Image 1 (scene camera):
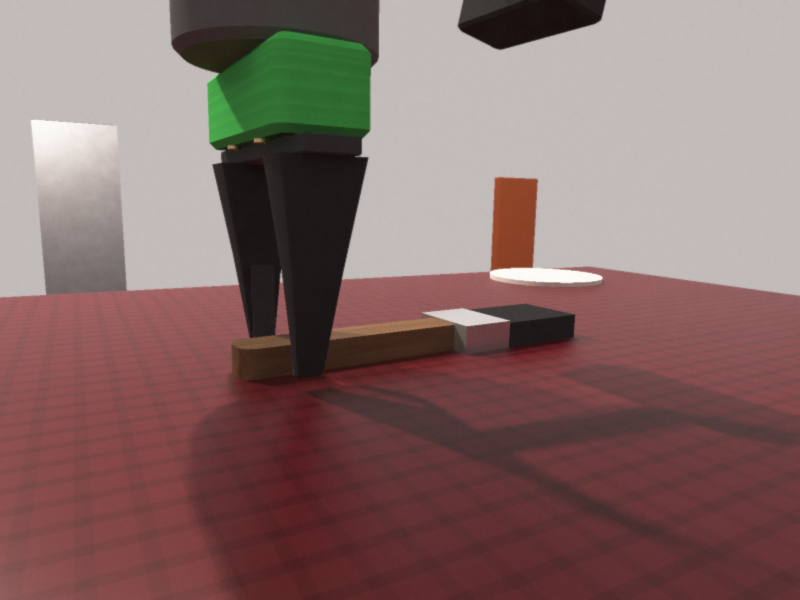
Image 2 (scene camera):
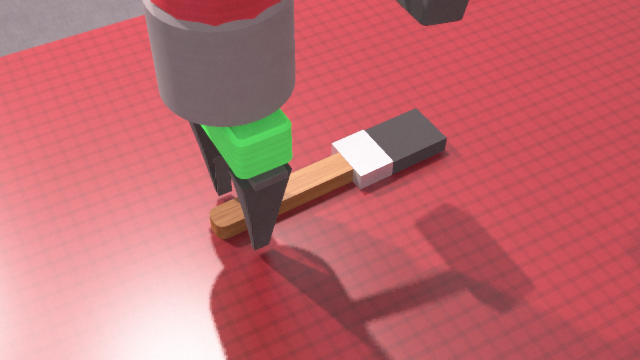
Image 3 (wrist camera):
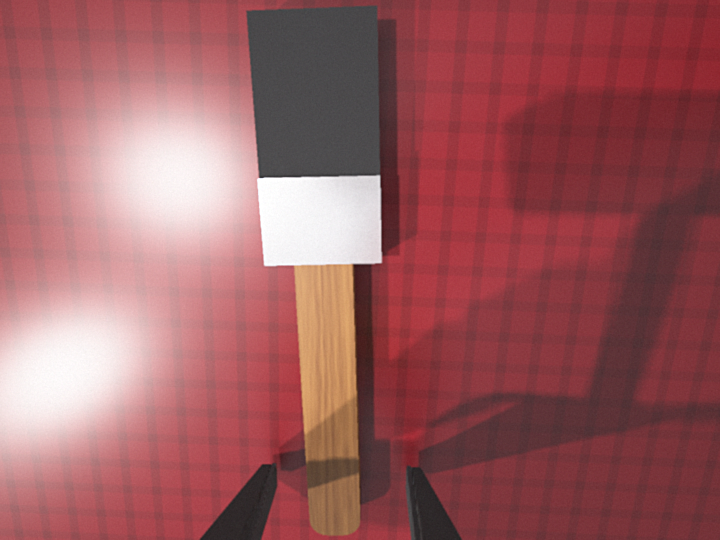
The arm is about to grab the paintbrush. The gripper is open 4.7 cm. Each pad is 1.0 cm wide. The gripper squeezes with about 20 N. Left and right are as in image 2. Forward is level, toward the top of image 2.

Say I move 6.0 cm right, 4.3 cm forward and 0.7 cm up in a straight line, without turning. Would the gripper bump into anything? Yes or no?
No
